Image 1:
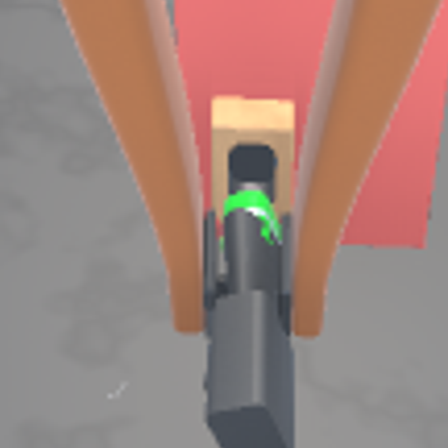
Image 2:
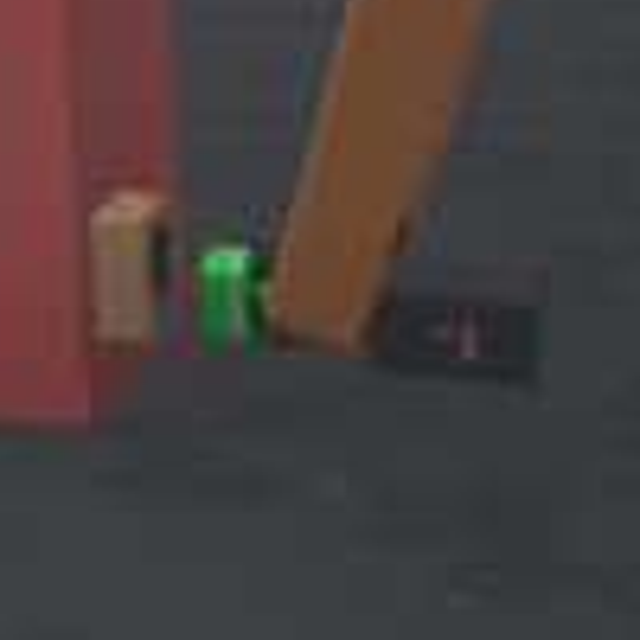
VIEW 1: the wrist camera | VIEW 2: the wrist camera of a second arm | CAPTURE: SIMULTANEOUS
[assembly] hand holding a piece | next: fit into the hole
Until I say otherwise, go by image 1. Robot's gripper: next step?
Tilt the piece's tail end 3° nearer to the camera, pivoting on its tip. Twist it 19° clockwise, as seen from its tail end. Move the piece 3.0 mm nearer to the camera. Then push it straight in.

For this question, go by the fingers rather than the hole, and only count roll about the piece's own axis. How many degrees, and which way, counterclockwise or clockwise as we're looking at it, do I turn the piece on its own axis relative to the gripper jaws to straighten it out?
19 degrees clockwise

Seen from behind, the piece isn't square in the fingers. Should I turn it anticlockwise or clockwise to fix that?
clockwise

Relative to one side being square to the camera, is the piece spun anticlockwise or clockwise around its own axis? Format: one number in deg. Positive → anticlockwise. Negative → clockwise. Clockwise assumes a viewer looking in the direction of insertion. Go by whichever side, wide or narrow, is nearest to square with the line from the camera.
20
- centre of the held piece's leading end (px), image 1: (254, 220)
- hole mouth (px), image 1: (252, 176)
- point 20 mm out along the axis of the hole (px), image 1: (251, 257)
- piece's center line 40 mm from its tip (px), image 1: (251, 408)
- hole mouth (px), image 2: (160, 267)
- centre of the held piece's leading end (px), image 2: (211, 289)
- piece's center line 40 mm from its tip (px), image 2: (492, 322)
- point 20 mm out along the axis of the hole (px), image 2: (295, 275)
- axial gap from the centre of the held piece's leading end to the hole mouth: 7.3 mm
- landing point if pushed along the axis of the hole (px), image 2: (162, 286)
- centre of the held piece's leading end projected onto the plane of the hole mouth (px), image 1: (254, 191)
